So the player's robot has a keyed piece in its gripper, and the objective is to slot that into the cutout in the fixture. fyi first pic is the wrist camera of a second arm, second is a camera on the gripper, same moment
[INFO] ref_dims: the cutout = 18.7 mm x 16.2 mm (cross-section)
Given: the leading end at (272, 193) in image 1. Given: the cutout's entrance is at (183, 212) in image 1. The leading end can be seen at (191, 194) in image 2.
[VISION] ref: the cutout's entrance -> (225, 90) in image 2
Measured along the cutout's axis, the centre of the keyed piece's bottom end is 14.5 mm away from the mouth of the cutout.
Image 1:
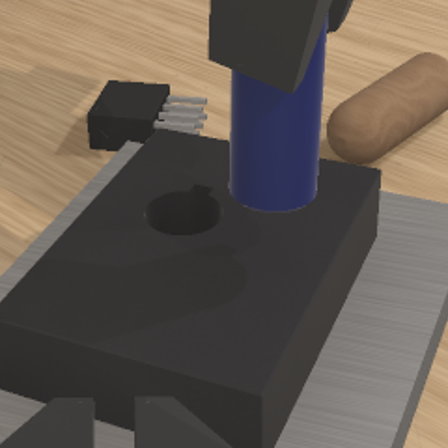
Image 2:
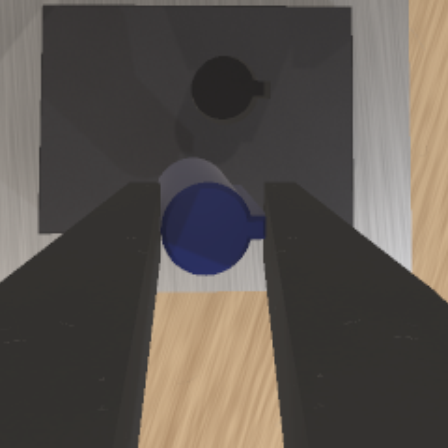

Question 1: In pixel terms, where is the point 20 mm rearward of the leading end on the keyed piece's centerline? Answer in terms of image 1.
(276, 93)
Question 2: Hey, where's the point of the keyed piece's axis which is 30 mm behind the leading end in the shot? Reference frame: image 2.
(204, 222)
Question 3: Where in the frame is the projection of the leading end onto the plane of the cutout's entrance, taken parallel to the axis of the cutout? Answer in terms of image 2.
(191, 184)
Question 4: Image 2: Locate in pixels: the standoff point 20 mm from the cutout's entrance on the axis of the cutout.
(229, 93)
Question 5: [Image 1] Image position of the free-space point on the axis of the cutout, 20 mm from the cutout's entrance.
(179, 127)
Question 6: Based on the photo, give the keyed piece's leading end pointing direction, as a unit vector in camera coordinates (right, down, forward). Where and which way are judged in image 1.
[0.02, 0.88, 0.47]
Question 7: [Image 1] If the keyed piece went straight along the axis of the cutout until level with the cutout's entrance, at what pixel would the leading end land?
(272, 257)
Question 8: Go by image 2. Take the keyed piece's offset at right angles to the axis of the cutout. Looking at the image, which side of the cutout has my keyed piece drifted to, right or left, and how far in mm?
Left, 7.8 mm
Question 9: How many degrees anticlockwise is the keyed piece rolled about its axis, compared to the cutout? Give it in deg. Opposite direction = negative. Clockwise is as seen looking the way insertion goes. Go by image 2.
0
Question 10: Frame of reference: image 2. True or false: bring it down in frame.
False
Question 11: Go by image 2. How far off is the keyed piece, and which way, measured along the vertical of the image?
21.9 mm toward the bottom
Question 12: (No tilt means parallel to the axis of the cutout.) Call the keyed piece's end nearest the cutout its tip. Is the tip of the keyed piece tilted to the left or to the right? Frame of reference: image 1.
The tip is tilted to the left.
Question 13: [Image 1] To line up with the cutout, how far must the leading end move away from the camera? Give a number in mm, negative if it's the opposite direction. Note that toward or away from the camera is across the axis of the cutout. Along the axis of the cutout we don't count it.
15.6
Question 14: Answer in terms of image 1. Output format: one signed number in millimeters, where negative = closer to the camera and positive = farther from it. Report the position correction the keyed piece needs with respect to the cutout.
15.6
